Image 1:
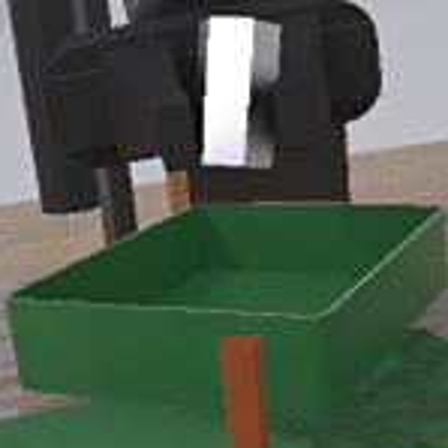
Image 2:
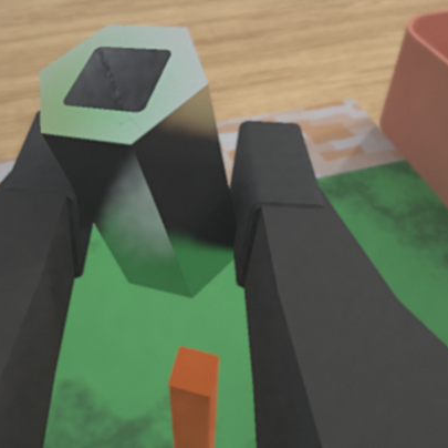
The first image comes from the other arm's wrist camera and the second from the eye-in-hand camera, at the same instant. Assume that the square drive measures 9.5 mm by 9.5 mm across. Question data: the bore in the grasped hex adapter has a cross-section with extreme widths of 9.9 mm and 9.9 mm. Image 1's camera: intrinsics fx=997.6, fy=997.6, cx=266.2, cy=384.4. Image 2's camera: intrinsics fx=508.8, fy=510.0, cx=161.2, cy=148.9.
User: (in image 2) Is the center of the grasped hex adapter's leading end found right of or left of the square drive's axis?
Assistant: left
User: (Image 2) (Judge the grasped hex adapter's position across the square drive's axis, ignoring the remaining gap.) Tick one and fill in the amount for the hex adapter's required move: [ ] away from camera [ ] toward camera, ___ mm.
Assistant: Away from camera, 1.7 mm
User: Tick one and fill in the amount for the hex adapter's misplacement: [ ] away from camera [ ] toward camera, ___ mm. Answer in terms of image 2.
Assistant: Toward camera, 1.7 mm
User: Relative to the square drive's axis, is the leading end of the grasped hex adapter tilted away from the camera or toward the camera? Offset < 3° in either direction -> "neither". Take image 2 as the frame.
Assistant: away
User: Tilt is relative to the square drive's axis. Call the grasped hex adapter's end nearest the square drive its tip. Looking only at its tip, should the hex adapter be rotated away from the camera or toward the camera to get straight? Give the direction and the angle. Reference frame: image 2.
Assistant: Toward the camera, 8.3°
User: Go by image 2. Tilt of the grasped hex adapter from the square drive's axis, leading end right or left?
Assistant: right
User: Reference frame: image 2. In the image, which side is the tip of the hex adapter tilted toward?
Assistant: Right
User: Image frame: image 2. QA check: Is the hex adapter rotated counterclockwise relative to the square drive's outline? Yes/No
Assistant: No
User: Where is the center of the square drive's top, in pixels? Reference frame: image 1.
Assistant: (240, 342)
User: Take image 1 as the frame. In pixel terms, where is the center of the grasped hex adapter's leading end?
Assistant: (231, 166)
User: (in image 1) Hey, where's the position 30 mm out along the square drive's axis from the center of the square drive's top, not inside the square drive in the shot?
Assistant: (229, 234)
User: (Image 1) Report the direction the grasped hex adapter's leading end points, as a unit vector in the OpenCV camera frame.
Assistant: [-0.07, 0.97, 0.21]
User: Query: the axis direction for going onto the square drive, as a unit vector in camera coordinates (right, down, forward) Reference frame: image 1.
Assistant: [0.08, 0.92, 0.37]
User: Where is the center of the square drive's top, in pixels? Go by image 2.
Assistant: (194, 370)
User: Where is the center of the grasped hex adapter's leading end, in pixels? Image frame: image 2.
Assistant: (178, 239)
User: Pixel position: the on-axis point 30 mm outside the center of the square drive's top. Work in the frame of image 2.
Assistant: (193, 293)
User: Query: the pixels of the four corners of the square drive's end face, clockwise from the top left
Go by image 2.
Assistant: (179, 345), (219, 356), (210, 397), (167, 384)
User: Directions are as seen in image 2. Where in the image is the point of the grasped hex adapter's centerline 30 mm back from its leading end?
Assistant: (129, 108)
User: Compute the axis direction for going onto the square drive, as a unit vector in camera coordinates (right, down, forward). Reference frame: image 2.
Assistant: [0.05, 0.76, 0.65]
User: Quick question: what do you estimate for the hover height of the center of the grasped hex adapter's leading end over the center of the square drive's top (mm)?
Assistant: 47.5 mm
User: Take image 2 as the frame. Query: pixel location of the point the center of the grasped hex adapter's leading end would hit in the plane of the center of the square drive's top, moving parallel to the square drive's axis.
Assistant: (184, 378)
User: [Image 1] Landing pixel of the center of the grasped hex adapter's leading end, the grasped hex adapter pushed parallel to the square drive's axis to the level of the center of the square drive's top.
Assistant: (247, 339)
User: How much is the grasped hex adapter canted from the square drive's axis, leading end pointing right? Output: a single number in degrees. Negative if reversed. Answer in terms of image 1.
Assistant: -8.9
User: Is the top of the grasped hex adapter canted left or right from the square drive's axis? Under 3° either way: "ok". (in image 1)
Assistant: right
